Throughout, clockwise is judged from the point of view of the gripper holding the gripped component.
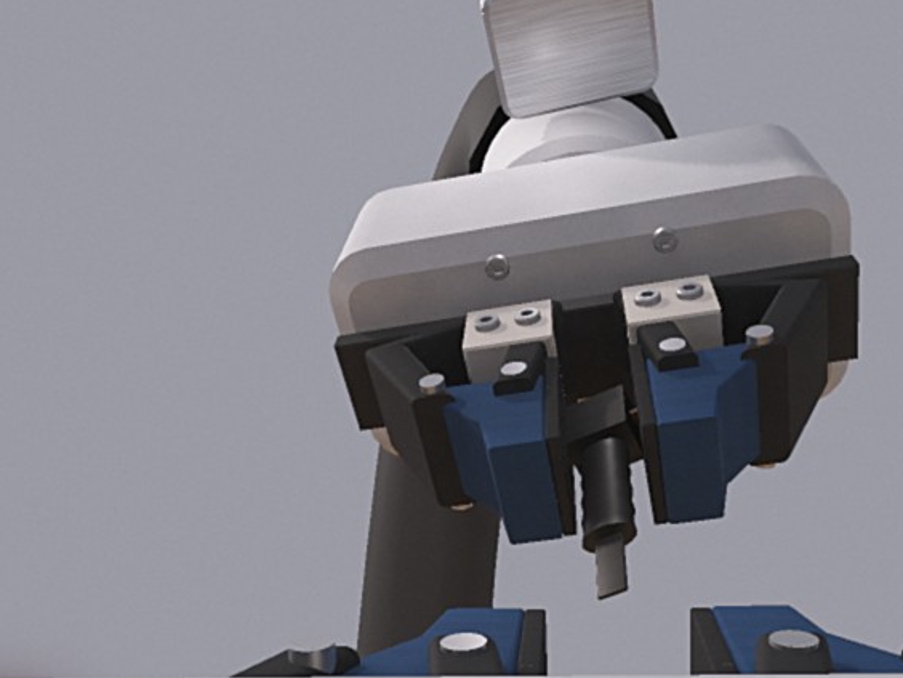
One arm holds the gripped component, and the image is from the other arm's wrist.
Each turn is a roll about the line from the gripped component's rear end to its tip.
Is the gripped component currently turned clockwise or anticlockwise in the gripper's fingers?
clockwise
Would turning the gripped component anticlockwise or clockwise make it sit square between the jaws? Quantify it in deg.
16.8° anticlockwise
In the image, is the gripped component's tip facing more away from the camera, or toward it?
toward
